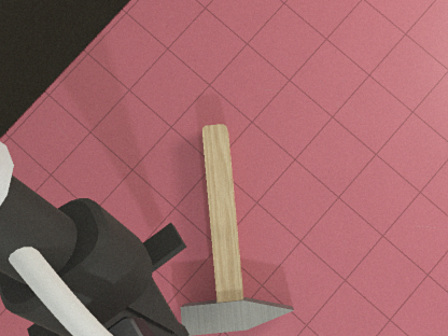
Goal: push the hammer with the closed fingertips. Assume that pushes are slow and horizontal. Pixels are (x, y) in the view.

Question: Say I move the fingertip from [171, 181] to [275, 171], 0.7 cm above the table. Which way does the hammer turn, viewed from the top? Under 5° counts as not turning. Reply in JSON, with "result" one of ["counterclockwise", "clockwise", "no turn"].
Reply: {"result": "clockwise"}
